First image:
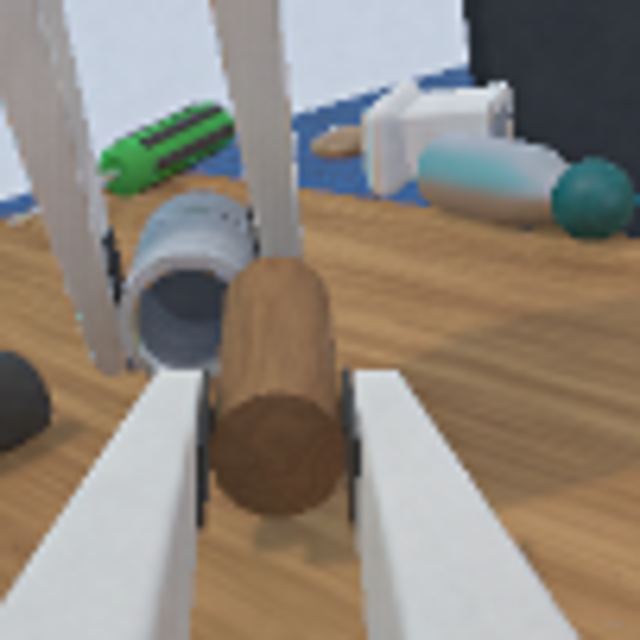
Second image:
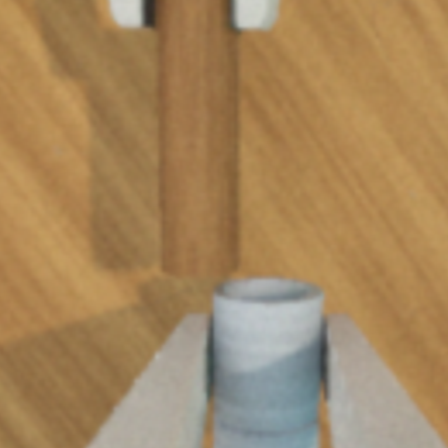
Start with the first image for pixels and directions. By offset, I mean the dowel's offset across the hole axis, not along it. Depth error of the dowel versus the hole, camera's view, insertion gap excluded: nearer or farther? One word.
nearer
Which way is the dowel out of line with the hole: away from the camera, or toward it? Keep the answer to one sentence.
It is out of line toward the camera.
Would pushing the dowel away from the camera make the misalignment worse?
No
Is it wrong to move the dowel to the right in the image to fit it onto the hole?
Yes
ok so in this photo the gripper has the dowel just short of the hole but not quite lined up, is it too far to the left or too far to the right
too far to the right
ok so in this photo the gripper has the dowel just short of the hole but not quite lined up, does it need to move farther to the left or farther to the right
farther to the left
